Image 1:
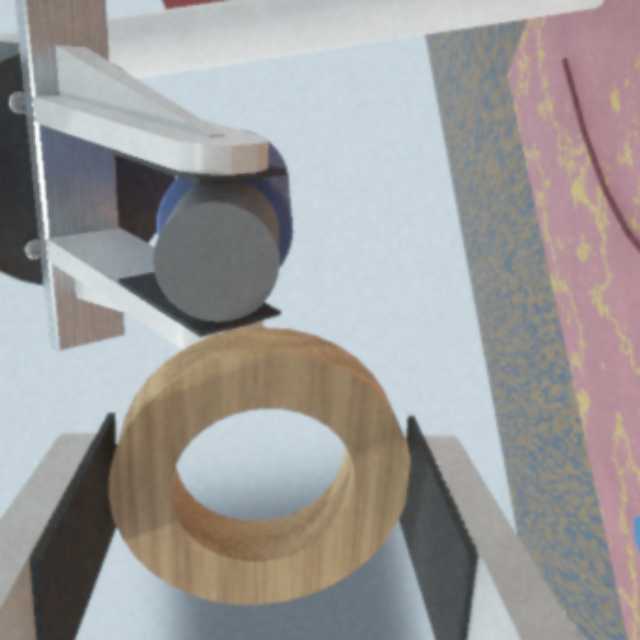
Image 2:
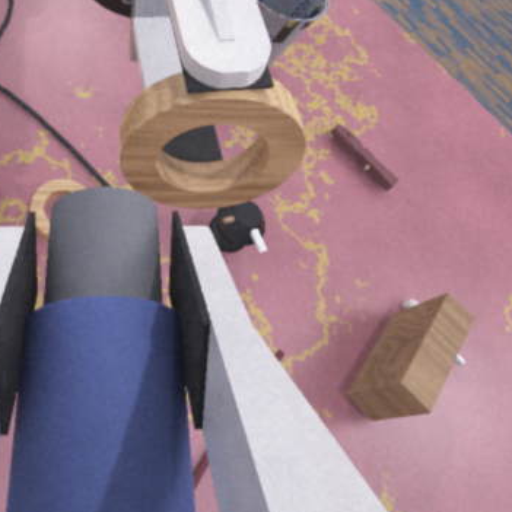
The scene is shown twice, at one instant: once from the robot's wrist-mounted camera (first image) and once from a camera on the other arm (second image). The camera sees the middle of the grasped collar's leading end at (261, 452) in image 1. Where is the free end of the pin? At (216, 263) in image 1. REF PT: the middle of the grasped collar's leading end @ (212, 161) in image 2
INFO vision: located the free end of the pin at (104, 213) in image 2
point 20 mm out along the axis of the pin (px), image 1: (204, 313)
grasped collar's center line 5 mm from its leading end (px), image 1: (263, 472)
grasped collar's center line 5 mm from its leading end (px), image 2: (209, 143)
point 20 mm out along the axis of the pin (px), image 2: (105, 126)
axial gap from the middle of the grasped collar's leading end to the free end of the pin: 16.5 mm
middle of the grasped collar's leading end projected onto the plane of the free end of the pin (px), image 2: (222, 230)
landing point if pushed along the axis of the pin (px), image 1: (263, 396)
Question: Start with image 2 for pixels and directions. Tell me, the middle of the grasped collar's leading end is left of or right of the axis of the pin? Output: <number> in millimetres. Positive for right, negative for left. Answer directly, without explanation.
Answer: 22.3
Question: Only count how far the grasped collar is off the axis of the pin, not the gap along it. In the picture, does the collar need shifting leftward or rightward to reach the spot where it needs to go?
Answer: It needs shifting leftward.
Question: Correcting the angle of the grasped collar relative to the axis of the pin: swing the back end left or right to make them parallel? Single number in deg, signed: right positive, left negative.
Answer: 1
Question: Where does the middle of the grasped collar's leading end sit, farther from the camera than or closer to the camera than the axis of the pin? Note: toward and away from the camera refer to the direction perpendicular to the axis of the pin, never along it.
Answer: farther
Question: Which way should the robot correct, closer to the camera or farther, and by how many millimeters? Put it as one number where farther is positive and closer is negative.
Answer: -10.7 mm
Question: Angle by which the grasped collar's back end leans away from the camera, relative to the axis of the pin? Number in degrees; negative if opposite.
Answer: 4
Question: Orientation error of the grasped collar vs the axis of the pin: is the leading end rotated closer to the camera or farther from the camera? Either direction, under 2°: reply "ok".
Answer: closer
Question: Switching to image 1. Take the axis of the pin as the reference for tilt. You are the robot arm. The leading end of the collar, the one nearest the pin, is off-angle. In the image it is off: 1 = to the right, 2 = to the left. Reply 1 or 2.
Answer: 2
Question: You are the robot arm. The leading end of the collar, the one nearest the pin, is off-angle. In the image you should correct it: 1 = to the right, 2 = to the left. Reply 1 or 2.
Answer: 1
